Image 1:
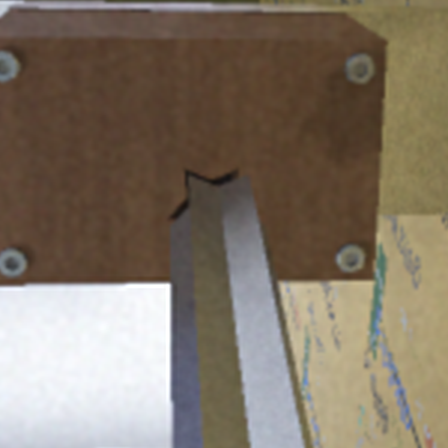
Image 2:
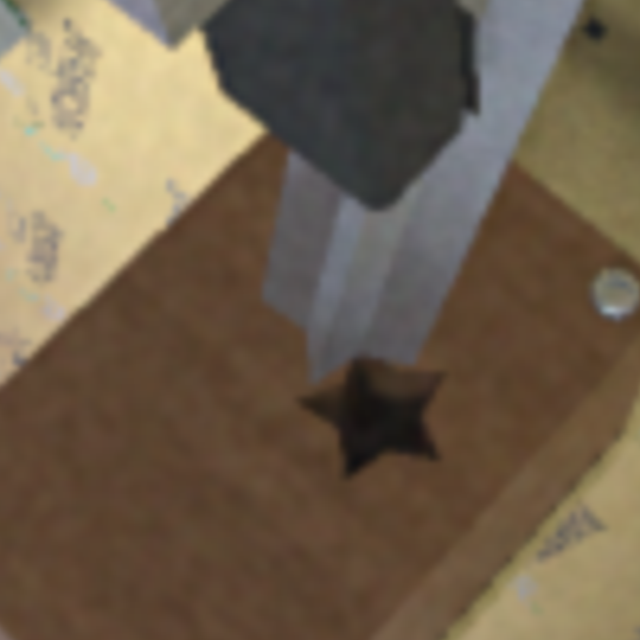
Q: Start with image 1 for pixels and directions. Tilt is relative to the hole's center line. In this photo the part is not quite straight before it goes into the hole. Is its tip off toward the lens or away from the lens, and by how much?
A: Toward the lens, 7°

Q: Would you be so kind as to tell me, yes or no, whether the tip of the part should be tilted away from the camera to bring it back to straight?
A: Yes

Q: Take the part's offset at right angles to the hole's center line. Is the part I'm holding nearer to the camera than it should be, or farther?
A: It's nearer than it should be.

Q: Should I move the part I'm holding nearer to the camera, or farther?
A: I should move it farther.

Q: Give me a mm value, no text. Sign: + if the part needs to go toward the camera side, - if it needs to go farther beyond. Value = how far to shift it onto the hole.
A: -5.1

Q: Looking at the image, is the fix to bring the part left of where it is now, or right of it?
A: The fix is to bring it left.

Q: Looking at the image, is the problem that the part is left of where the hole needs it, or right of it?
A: It's right of it.

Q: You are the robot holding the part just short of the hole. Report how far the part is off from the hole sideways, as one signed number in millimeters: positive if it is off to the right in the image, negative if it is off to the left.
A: +1.0 mm
